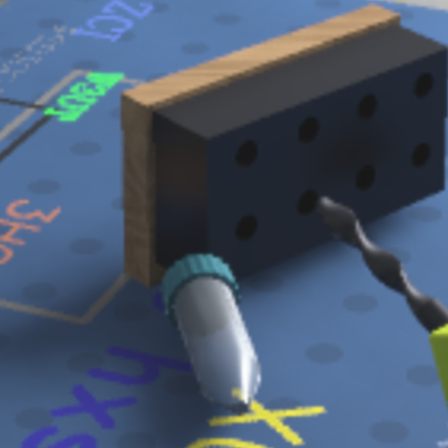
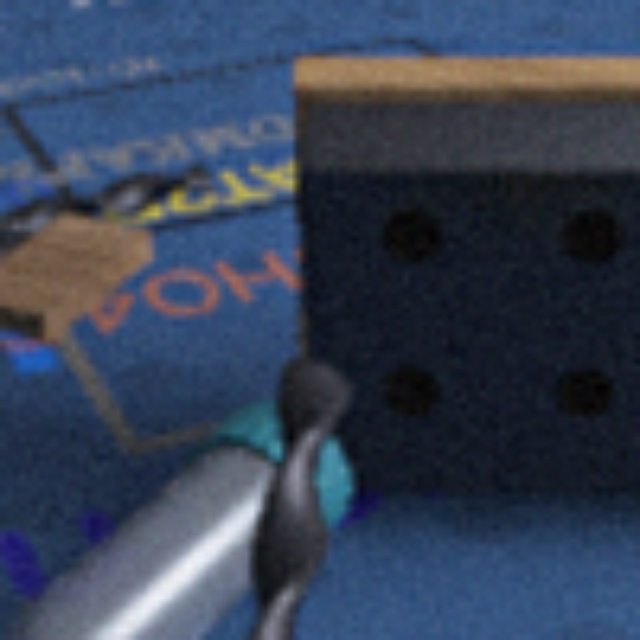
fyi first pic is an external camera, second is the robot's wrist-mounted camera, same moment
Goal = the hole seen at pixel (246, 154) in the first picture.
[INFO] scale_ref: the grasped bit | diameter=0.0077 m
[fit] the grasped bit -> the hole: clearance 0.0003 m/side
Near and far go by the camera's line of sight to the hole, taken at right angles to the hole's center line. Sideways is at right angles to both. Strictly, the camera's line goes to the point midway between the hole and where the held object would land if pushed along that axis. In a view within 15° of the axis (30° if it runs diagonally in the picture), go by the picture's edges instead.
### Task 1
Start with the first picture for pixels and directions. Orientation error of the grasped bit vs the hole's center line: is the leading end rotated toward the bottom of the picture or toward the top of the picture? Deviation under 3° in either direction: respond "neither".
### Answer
up
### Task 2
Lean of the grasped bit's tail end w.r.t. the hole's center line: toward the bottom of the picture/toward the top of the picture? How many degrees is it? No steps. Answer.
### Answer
down, 15°
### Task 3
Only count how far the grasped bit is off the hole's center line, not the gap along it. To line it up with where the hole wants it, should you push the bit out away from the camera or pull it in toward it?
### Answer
Push out
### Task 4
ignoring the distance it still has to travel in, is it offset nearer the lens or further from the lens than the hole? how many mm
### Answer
nearer the lens, 11 mm
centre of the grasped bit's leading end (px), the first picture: [324, 204]
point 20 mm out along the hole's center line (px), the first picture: [294, 178]
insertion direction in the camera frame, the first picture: [-0.68, -0.28, 0.67]
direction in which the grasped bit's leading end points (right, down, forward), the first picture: [-0.59, -0.54, 0.59]
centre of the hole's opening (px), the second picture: [411, 237]
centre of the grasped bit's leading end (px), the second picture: [315, 375]
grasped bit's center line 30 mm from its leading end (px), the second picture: [279, 611]
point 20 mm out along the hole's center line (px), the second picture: [412, 311]
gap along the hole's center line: 44 mm
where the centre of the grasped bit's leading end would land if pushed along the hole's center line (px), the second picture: [330, 201]
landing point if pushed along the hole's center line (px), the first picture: [218, 148]
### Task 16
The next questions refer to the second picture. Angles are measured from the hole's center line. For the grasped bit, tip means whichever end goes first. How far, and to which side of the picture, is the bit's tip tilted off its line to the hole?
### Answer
4° to the right
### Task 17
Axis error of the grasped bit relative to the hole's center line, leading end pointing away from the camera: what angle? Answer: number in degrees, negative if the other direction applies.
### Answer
-16
